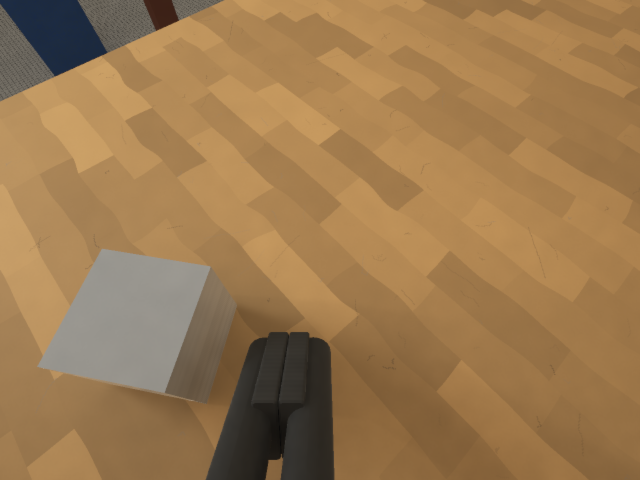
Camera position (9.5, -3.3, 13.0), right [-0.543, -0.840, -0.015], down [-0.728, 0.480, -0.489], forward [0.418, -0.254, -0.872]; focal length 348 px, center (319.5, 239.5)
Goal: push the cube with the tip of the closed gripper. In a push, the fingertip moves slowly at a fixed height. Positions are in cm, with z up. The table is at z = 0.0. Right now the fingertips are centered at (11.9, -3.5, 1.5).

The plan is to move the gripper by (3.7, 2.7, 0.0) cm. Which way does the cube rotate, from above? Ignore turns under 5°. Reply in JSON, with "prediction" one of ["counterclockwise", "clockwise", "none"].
{"prediction": "counterclockwise"}
